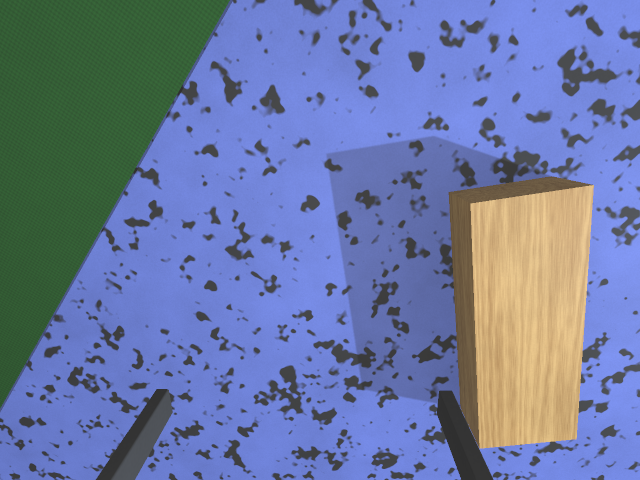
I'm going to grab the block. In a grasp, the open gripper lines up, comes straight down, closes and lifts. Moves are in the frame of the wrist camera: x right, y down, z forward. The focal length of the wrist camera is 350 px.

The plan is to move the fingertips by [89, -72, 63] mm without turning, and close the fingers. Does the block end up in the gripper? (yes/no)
yes

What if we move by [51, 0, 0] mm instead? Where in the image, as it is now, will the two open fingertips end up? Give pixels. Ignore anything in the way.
[324, 400] and [594, 401]

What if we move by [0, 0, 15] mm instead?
[188, 382] and [423, 383]

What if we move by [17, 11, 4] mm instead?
[227, 428] and [486, 430]
